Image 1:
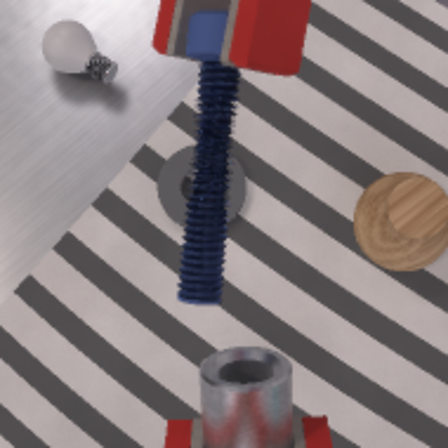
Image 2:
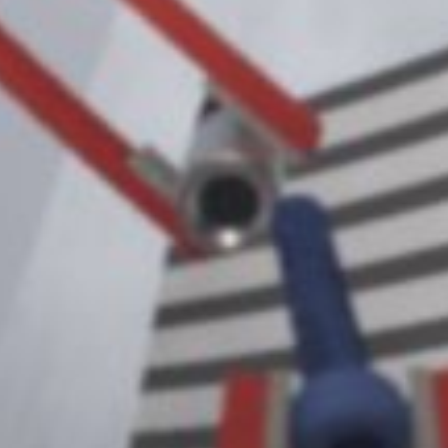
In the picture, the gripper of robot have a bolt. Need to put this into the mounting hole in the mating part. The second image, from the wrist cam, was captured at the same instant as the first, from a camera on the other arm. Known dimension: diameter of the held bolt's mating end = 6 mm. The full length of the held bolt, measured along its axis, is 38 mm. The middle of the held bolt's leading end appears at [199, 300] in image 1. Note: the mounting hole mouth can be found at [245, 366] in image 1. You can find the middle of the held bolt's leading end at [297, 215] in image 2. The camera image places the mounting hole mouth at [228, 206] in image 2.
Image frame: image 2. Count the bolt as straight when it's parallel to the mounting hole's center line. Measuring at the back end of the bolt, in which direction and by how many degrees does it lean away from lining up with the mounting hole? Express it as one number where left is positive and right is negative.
-6°

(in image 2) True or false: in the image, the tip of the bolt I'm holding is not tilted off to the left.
False

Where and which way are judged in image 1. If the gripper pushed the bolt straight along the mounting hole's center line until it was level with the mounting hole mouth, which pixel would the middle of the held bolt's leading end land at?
[201, 350]

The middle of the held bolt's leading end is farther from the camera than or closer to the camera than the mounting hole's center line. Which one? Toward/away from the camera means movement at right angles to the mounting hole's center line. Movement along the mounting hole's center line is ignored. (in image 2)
closer

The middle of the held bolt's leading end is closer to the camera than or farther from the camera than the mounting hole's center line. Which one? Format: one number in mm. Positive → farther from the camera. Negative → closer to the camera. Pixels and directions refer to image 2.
-1.6

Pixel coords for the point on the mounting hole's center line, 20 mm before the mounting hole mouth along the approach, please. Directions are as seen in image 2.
[220, 266]

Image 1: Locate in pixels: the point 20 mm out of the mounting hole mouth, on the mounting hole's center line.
[241, 222]

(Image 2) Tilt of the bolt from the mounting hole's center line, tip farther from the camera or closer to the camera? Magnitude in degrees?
closer, 14°

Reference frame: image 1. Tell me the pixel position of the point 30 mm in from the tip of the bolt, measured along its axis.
[219, 74]

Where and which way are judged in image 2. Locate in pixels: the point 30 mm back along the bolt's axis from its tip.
[342, 395]

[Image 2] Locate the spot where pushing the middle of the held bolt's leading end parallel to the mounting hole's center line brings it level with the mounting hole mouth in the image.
[296, 195]

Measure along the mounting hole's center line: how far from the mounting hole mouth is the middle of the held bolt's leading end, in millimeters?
7.5 mm

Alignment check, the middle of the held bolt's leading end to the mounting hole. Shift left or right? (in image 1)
right
